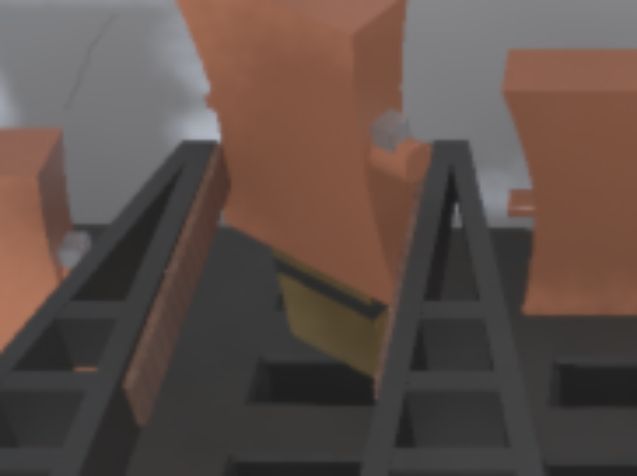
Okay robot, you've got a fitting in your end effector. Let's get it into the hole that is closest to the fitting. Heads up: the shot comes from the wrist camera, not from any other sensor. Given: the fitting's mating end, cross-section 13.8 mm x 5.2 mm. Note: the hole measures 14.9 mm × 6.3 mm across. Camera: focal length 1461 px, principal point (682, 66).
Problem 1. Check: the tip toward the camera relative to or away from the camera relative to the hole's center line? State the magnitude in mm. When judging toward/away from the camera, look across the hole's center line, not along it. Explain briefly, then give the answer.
Tip at (354, 345), hole at (321, 379)
Gap along the axis ≈ 6.5 mm
Pushed straight in, it lands at (362, 382)
Its miss has a component of 13.0 px toward the camera
Scale that way ≈ 6.57 px/mm
Offset = 13.0 / 6.57 = 2.0 mm
So: Toward, 2.0 mm
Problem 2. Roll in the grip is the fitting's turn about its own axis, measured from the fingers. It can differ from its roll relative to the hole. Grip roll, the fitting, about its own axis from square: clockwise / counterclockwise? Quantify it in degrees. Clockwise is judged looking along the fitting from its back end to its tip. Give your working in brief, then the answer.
Across its tip, its midline runs from (339, 359) to (369, 330)
Square in the fingers, that would run from (350, 362) to (358, 328)
So it's rolled about 32° clockwise
So: Clockwise, 32°
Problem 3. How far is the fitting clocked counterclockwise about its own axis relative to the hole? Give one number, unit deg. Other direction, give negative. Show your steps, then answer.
Across its tip, its midline runs from (339, 359) to (369, 330)
Matched to the hole, that would run from (350, 362) to (358, 328)
So it's rolled about 31° clockwise
So: -31
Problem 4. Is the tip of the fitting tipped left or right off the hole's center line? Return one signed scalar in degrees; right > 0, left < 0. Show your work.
Tip at (354, 345)
30 mm back along its center line: (313, 142)
If it were straight, that would be at (313, 142)
The difference has a component of 0.0 px left
At about 10.36 px/mm, that's 0.0 / 10.36 = 0.0 mm
Its back end leans asin(0.0 / 30) = 0° that way
So: 0
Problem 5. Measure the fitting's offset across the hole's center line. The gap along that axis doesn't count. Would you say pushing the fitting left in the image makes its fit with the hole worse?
No
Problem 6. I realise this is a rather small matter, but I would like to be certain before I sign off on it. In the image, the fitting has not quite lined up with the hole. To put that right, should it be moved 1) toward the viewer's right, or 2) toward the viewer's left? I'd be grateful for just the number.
2
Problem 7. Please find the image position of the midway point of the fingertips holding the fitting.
(329, 159)
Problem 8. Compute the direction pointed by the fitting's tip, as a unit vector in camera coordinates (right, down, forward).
[0.00, 0.79, 0.61]
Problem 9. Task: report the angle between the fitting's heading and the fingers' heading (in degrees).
90°
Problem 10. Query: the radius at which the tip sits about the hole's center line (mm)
4.7 mm
